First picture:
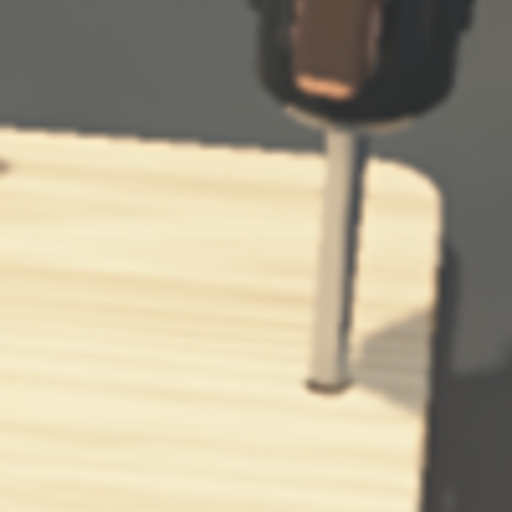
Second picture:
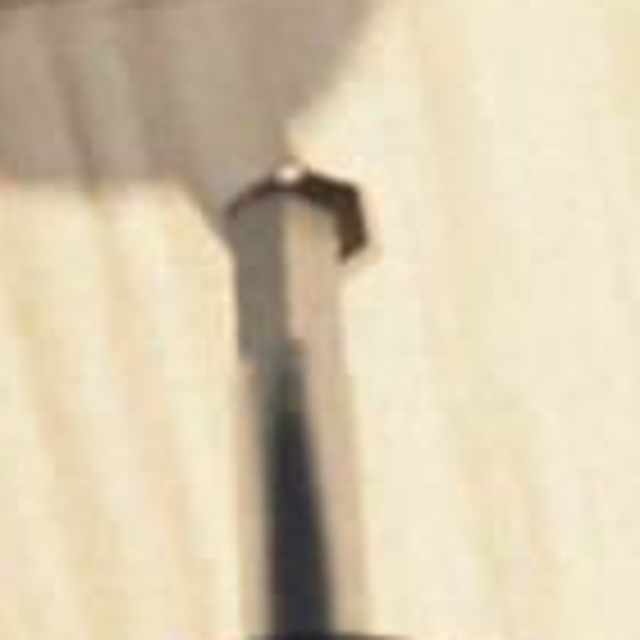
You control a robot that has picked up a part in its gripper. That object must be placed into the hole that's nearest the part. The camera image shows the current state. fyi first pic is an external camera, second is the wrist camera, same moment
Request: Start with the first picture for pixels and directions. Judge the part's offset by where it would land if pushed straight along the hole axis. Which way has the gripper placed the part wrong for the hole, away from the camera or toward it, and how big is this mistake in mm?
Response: Away from the camera, 0.8 mm.

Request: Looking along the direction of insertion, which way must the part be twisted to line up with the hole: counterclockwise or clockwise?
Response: counterclockwise

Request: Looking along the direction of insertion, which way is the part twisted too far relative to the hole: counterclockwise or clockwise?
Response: clockwise

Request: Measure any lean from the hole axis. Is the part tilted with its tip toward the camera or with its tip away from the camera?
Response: It's tilted 2° with its tip away from the camera.
